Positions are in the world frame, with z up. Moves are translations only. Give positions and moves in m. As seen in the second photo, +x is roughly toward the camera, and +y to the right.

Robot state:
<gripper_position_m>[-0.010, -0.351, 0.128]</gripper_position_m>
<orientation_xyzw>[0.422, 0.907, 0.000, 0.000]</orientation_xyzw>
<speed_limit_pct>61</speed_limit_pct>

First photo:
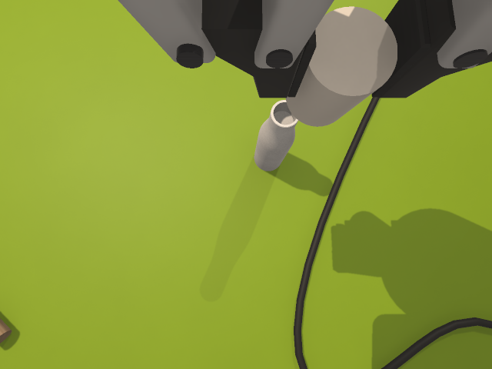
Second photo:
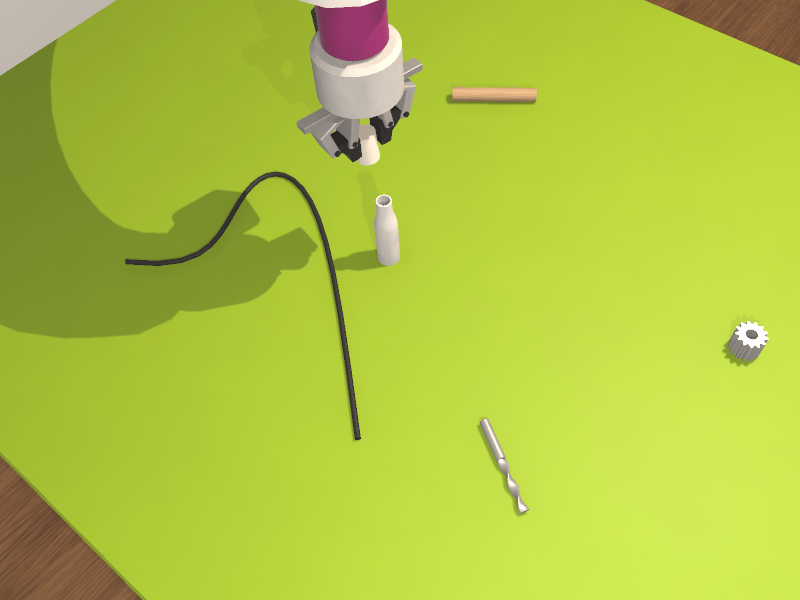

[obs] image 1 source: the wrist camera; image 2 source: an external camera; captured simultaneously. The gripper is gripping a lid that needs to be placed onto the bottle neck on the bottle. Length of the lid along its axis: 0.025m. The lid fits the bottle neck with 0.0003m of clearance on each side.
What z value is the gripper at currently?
0.128 m
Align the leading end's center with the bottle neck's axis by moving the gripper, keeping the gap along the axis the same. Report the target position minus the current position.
[0.008, 0.010, 0.000]
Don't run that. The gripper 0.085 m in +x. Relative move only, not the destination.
[0.085, 0.000, 0.000]
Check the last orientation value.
[0.422, 0.907, 0.000, 0.000]
